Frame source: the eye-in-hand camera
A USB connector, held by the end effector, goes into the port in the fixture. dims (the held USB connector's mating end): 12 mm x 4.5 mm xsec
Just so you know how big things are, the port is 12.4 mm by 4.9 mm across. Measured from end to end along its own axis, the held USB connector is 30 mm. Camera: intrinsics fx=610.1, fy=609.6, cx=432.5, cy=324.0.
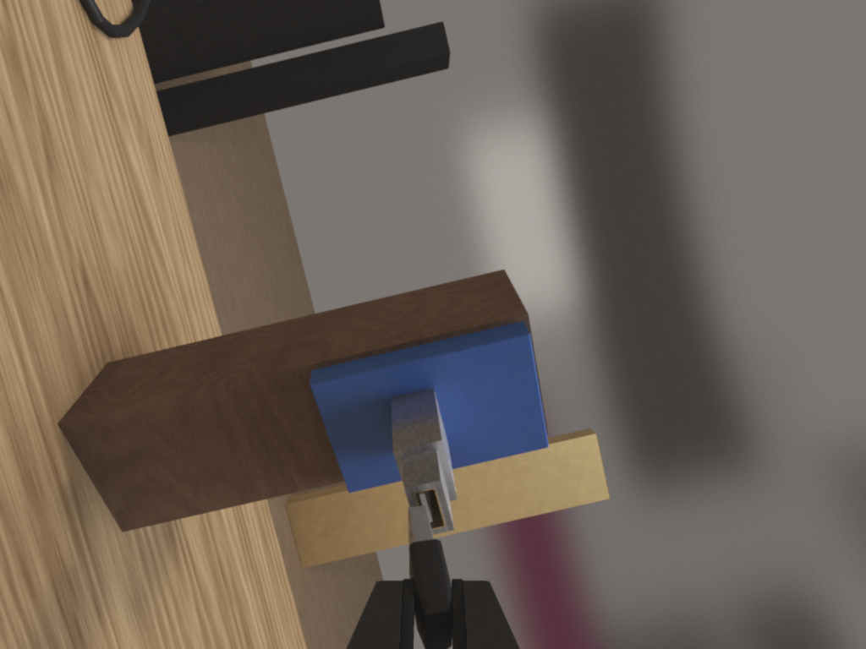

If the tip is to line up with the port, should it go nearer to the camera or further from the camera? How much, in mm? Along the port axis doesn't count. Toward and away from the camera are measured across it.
nearer, 1 mm

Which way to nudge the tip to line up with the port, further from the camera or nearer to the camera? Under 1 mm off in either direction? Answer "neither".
nearer

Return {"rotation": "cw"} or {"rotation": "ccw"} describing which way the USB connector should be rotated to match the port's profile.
{"rotation": "ccw"}

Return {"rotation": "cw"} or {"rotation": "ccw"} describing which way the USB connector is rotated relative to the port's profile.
{"rotation": "cw"}

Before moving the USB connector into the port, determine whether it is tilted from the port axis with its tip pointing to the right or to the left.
left

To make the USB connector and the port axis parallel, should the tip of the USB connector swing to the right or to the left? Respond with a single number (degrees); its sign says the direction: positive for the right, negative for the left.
5

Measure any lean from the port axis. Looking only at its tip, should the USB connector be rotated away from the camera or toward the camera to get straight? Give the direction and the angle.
Away from the camera, 2°
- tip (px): (417, 523)
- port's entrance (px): (429, 509)
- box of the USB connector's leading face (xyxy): [407, 504, 426, 542]
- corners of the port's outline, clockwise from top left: (414, 493), (434, 488), (444, 525), (425, 529)
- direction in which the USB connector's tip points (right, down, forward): [-0.17, -0.45, 0.88]
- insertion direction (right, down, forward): [-0.08, -0.43, 0.90]
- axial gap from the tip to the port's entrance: 3 mm
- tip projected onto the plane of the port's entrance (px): (416, 515)
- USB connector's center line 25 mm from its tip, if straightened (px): (424, 609)
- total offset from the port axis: 4 mm
